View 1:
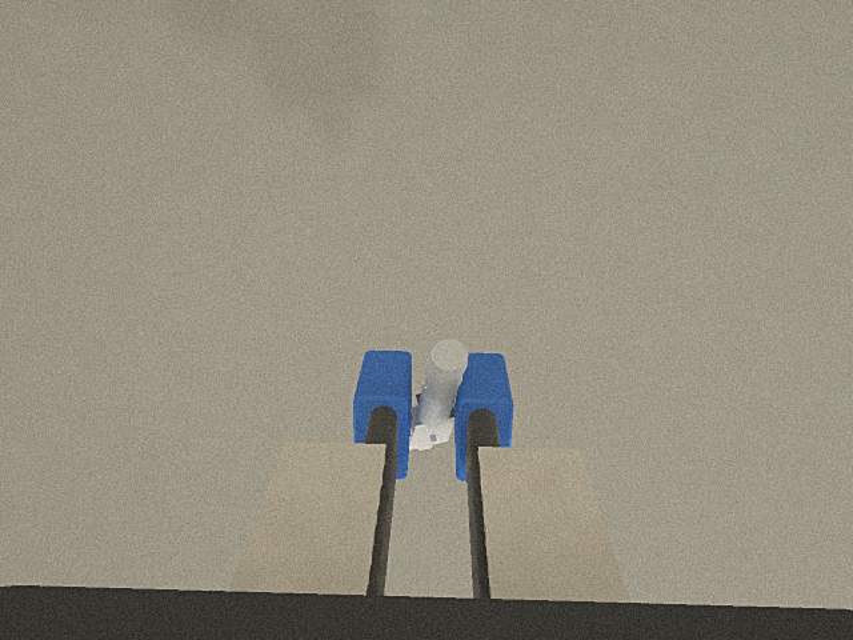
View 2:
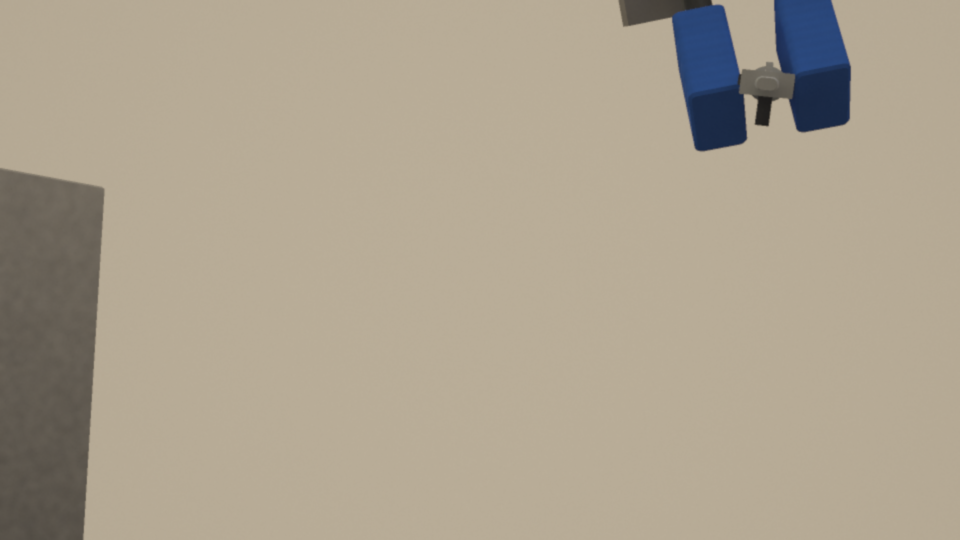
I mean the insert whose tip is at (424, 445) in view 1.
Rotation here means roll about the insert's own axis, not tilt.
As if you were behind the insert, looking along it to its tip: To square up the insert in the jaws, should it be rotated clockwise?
yes
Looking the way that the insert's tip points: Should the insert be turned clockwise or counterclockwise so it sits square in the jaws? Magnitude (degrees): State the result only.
clockwise, 17 degrees
